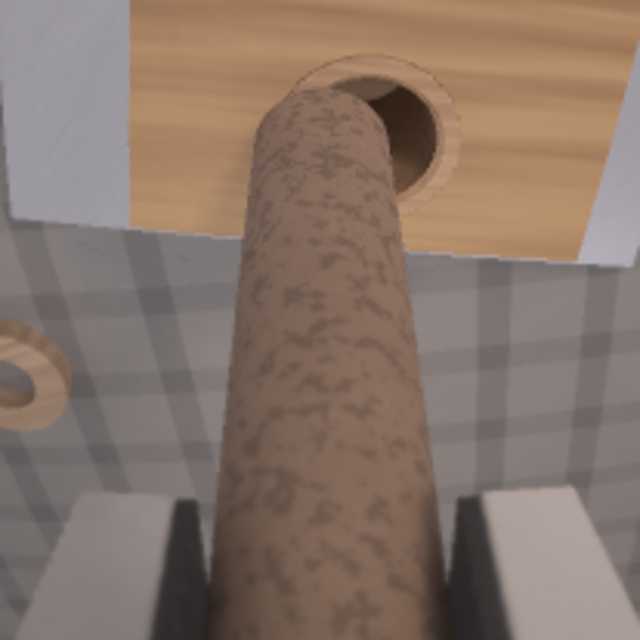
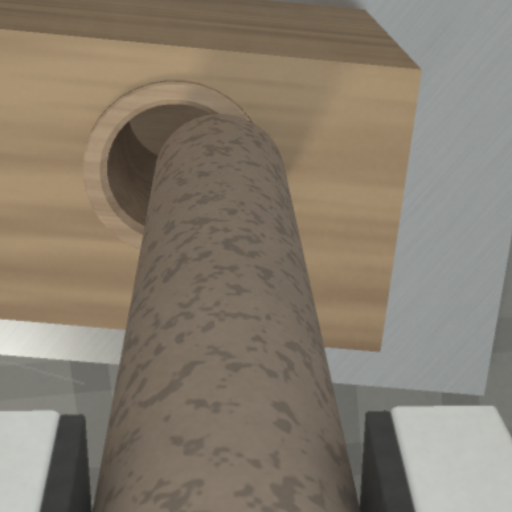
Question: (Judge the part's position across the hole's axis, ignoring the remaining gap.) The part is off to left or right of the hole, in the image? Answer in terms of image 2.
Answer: Right
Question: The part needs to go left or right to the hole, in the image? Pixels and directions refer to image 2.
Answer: Left
